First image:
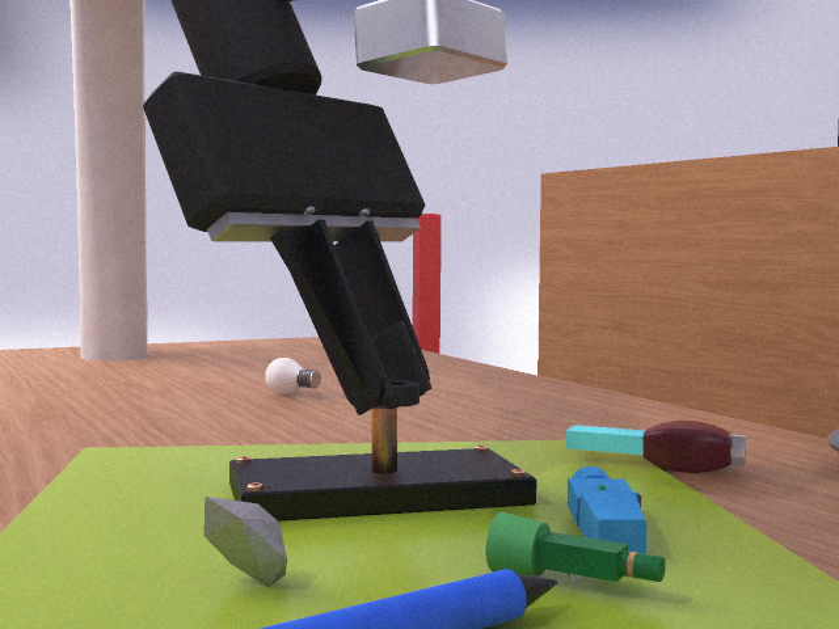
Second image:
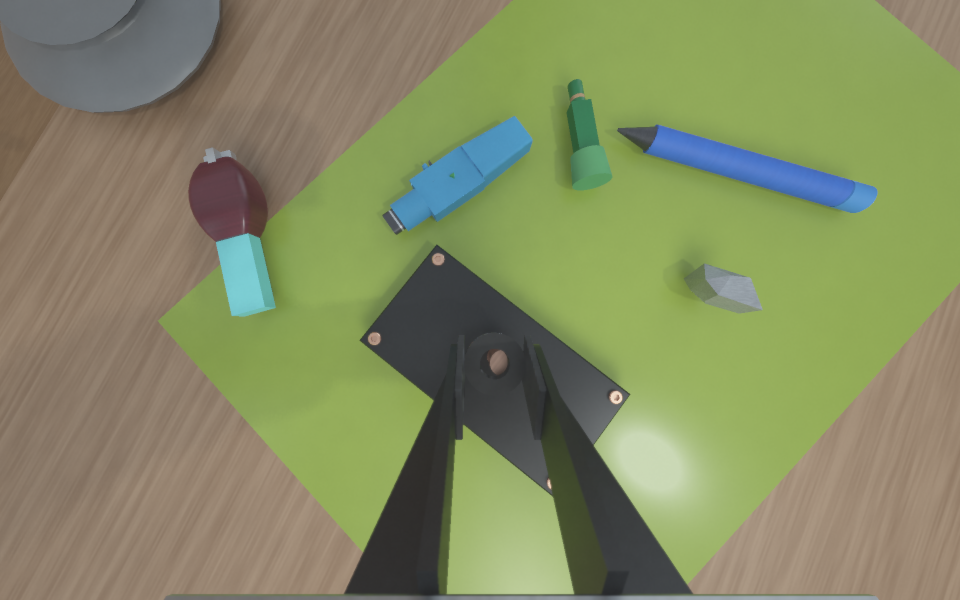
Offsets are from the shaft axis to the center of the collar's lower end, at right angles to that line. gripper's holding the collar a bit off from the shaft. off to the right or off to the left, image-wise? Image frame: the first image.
to the right

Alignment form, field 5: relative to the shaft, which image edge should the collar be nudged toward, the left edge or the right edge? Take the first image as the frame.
Left edge

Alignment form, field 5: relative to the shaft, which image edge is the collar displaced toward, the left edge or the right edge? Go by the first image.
Right edge

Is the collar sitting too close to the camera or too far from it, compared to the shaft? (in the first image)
Too far

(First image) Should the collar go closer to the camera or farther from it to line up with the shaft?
Closer

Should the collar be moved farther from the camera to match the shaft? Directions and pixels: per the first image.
No
